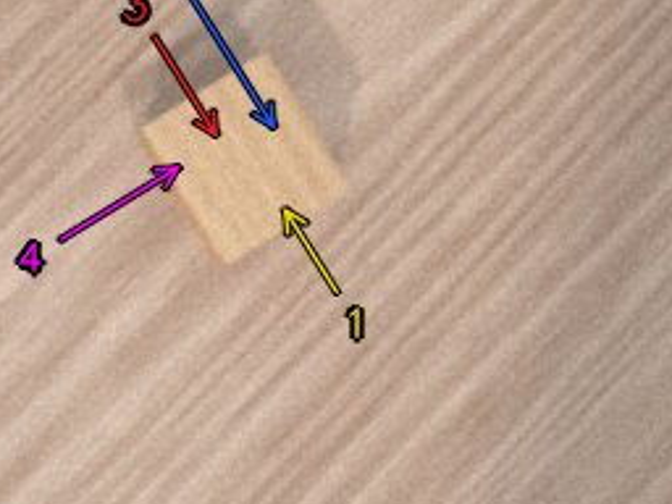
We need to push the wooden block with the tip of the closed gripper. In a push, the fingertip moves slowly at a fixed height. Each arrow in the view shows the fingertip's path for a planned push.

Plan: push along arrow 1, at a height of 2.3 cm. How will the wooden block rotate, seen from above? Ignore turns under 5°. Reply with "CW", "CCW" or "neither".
neither
